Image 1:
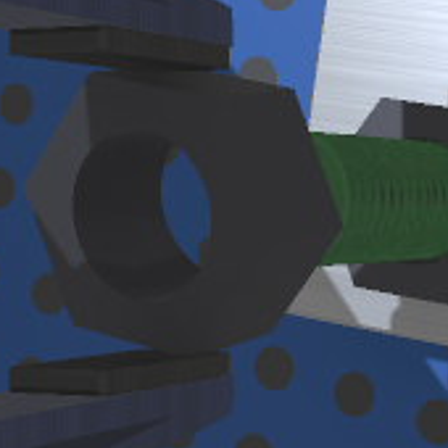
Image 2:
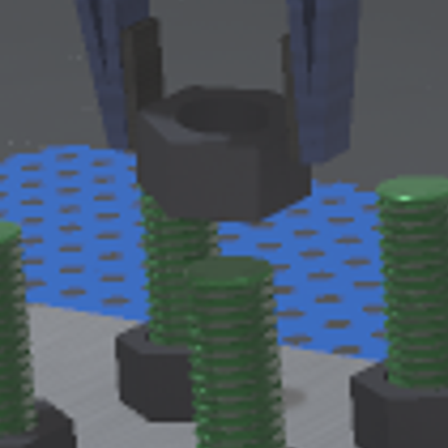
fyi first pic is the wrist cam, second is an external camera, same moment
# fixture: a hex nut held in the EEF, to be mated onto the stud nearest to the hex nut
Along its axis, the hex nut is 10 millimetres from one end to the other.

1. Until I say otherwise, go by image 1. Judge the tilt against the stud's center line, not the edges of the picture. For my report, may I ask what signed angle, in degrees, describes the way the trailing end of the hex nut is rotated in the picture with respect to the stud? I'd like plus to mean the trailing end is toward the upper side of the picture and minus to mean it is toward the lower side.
-8°
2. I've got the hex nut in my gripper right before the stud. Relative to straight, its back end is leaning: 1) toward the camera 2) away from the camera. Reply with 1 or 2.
2
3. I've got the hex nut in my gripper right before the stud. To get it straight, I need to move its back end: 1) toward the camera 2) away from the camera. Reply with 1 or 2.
1
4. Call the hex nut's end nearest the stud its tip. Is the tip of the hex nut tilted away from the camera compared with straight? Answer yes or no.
no
